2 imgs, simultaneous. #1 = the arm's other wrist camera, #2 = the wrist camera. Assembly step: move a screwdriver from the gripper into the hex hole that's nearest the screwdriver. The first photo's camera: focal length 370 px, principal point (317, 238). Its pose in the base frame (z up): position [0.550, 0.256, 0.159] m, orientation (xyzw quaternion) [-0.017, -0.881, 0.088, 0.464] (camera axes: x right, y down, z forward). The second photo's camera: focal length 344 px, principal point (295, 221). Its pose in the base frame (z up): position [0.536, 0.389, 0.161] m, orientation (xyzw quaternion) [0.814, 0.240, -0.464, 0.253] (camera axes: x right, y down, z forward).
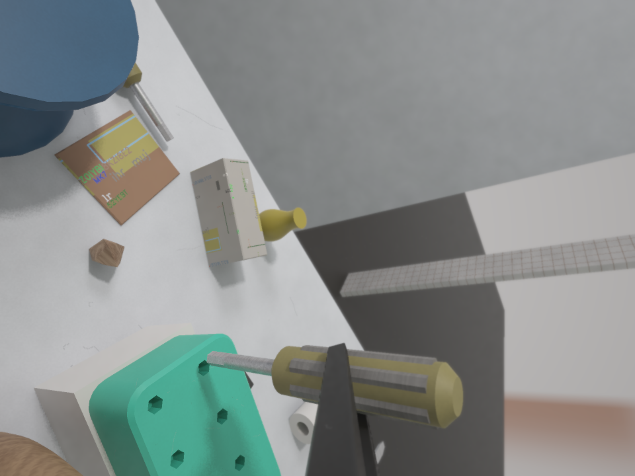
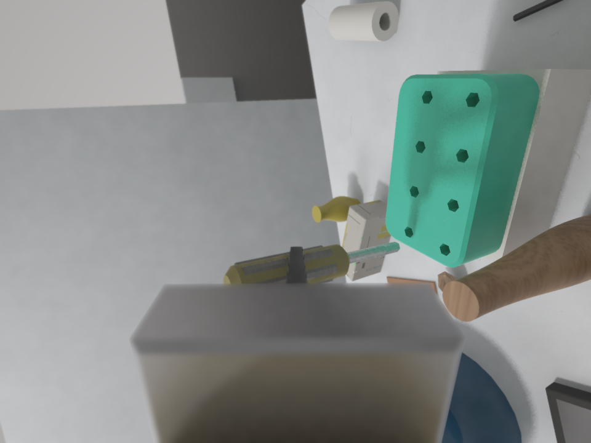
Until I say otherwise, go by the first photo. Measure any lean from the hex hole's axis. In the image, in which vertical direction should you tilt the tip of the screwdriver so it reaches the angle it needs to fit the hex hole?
Down
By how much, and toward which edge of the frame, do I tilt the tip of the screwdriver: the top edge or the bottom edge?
5° toward the bottom edge
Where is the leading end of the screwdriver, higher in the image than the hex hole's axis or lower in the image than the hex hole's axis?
higher
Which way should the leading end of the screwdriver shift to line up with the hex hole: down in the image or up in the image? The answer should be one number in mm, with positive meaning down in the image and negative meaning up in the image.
4
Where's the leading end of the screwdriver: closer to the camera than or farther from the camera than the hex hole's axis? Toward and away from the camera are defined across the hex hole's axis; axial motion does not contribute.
closer
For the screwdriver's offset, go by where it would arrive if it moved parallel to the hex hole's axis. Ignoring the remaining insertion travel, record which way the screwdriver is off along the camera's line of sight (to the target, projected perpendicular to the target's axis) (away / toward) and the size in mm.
Toward, 4 mm
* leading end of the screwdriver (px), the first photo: (211, 358)
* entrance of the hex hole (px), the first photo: (203, 368)
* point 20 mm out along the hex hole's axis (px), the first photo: (239, 369)
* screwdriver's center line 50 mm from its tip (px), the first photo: (320, 375)
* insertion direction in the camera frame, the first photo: [-0.81, 0.17, 0.55]
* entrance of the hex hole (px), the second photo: (408, 232)
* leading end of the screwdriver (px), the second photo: (396, 246)
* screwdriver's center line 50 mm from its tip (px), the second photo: (314, 266)
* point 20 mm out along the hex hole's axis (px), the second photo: (378, 240)
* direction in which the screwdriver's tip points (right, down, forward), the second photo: [0.85, -0.13, 0.50]
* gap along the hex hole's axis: 9 mm
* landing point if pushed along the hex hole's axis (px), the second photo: (409, 242)
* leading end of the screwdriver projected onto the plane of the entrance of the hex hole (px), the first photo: (196, 358)
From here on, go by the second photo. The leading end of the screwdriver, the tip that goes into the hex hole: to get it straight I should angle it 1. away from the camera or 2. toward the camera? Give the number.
2
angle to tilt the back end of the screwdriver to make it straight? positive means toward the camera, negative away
-5°
